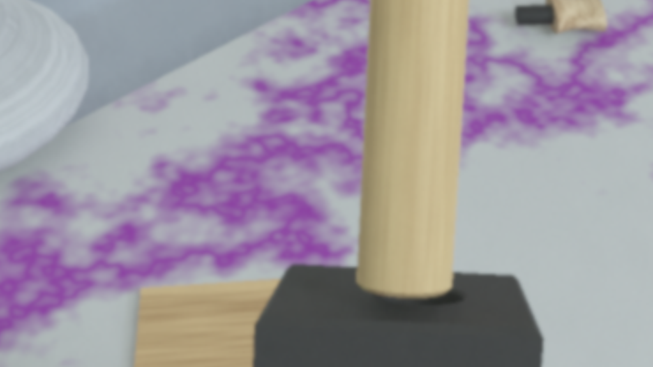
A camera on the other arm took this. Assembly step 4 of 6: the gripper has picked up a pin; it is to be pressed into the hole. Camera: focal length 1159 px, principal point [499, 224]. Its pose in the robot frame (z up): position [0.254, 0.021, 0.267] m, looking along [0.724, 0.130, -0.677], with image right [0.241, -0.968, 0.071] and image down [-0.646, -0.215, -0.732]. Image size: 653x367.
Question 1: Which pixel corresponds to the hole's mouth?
[418, 293]
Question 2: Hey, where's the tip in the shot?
[404, 288]
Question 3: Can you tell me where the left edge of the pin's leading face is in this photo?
[361, 286]
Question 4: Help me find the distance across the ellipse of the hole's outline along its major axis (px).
91 px
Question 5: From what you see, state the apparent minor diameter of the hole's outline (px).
20 px
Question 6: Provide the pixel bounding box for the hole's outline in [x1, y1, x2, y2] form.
[372, 284, 464, 304]
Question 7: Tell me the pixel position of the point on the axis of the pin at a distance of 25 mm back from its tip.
[417, 37]
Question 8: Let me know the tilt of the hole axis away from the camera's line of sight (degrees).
78 deg
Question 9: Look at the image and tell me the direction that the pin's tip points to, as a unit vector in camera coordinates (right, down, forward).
[-0.07, 0.99, 0.15]
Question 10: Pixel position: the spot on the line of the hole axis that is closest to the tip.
[419, 273]
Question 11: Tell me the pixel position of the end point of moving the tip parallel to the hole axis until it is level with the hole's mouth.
[402, 310]
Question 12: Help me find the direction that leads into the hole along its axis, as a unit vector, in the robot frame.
[-0.54, -0.13, -0.83]
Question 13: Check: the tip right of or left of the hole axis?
Left
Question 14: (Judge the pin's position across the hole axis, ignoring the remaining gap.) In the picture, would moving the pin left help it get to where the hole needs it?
No
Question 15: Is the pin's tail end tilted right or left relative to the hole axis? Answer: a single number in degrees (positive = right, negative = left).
0
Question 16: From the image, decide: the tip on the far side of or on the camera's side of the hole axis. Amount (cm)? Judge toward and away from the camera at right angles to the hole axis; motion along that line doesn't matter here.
Camera's side, 0.82 cm
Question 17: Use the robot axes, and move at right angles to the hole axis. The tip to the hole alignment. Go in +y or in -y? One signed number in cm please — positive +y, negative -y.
0.03
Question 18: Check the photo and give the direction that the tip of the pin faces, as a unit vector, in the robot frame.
[-0.55, -0.13, -0.83]
